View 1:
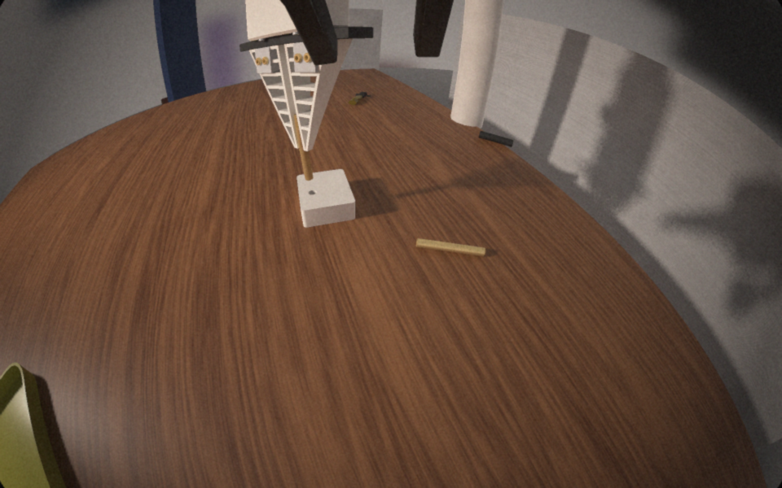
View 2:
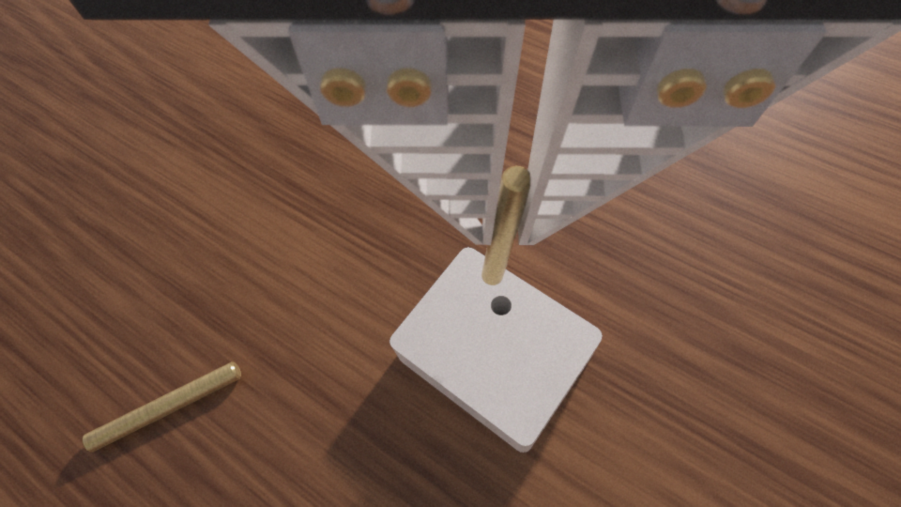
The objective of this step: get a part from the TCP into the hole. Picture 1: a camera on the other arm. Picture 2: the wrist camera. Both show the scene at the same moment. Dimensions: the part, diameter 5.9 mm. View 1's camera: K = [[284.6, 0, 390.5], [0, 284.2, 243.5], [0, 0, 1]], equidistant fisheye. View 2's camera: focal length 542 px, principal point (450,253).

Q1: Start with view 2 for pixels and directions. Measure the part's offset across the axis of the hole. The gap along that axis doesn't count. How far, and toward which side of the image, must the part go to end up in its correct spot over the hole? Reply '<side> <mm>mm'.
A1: right 2.4mm
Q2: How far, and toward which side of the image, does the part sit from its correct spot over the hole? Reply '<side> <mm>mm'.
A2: left 2.4mm
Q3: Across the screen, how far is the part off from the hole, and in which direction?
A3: 2.4 mm to the left
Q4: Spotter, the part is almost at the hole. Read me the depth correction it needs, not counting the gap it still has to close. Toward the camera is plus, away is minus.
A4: +3.1 mm
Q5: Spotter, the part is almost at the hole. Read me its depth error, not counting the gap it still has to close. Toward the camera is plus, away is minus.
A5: -3.1 mm
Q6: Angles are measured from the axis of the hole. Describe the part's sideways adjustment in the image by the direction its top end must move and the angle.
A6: Left, 7°
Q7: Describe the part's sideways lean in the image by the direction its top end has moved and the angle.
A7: Right, 7°
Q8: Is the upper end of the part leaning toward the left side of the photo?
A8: No
